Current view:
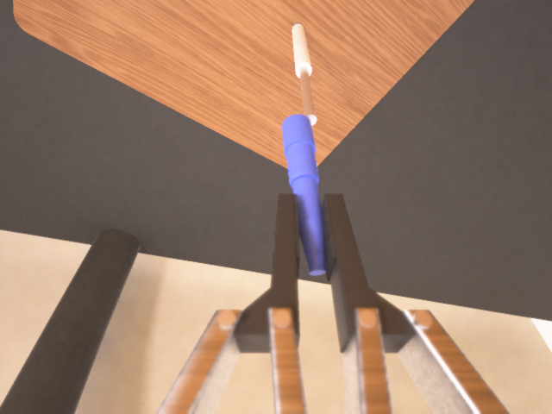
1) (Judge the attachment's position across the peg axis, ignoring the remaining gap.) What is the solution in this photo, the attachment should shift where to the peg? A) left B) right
B

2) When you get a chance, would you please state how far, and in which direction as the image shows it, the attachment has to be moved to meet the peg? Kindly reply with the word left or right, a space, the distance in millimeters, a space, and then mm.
right 7.9 mm

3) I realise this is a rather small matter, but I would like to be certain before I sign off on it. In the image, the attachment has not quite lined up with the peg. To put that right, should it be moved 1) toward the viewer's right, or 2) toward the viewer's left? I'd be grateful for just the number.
1

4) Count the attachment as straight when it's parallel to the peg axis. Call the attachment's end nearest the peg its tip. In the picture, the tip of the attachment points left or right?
left

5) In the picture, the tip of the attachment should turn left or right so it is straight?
right

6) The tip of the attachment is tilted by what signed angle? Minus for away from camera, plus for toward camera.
+11.6°
